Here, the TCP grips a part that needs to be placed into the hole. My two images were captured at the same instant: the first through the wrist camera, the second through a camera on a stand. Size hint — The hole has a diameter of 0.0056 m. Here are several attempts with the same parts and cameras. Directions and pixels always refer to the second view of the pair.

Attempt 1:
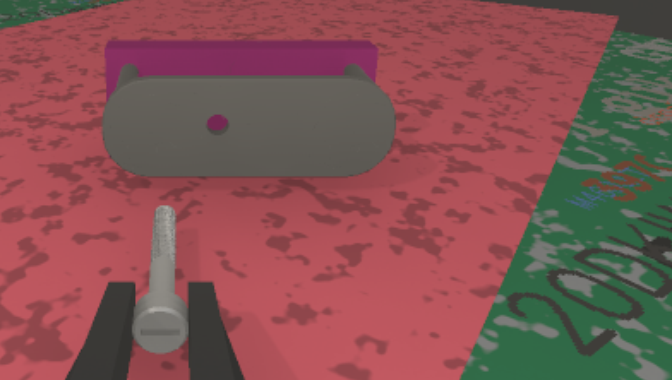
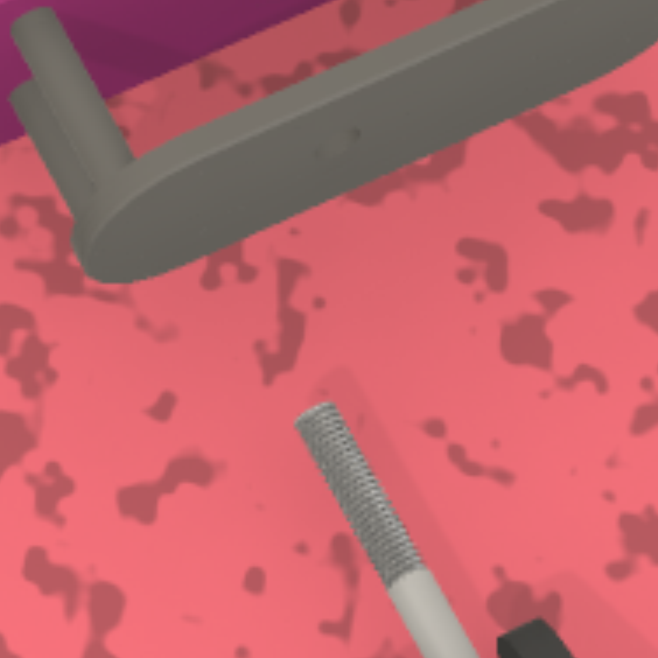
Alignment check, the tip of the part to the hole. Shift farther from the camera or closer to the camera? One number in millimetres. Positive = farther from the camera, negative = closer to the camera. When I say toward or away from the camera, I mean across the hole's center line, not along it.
-9

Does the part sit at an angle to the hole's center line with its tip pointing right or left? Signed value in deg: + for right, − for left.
0

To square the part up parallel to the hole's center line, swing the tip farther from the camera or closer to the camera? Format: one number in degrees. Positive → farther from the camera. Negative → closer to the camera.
0

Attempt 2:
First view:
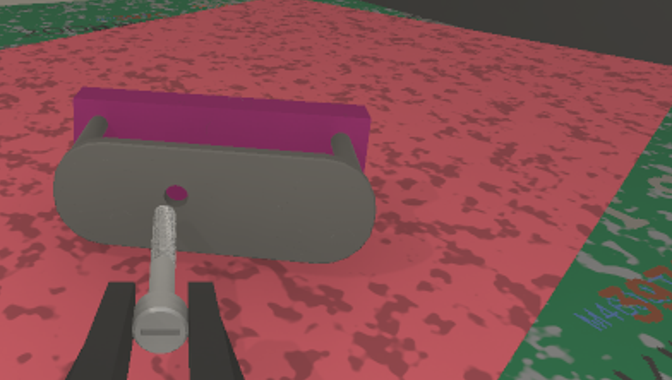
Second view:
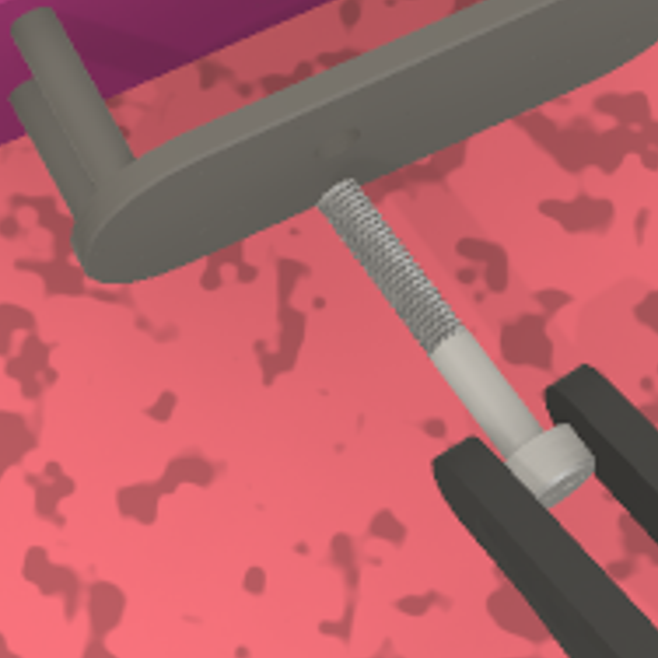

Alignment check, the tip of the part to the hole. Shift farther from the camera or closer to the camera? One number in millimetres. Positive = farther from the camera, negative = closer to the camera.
-2

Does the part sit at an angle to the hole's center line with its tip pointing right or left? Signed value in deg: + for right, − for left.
-6

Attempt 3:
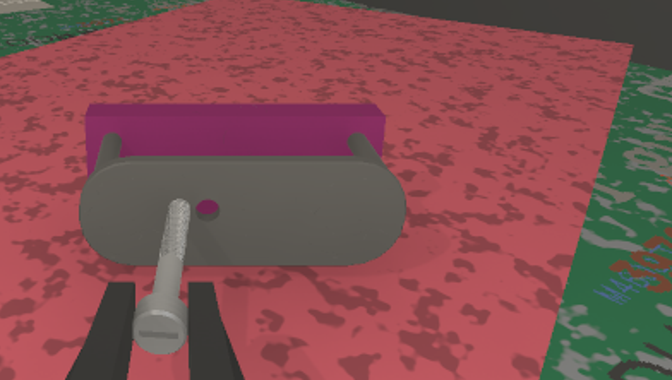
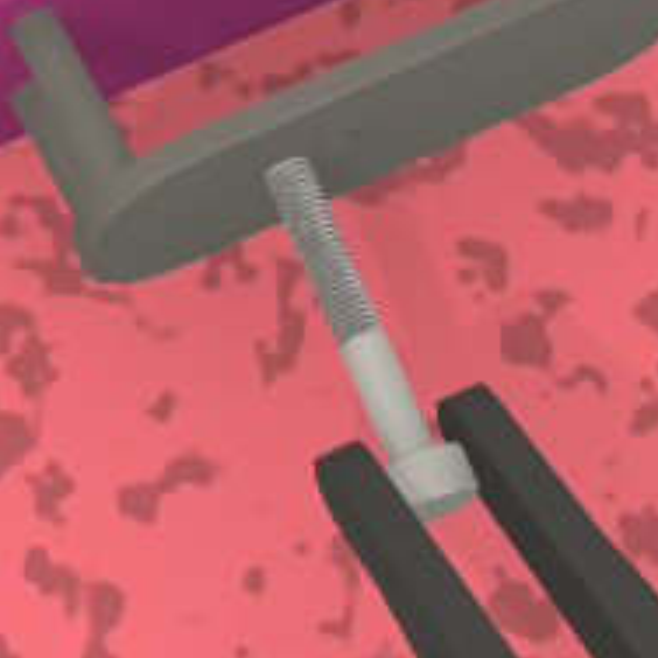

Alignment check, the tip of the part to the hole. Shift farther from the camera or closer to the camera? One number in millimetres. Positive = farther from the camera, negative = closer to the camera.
3

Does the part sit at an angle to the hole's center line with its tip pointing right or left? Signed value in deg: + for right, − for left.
6

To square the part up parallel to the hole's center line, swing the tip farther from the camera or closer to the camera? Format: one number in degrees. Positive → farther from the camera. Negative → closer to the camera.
1
